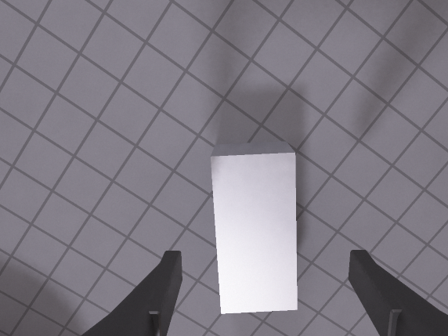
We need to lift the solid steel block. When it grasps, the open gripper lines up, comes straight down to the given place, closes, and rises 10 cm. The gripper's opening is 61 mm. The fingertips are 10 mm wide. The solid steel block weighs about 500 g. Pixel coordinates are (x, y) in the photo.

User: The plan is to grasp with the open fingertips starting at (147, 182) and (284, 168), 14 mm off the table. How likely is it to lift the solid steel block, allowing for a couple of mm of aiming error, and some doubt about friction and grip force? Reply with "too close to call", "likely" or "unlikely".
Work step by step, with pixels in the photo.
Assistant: Way in: a finger hits the solid steel block at (295, 161).
Answer: unlikely
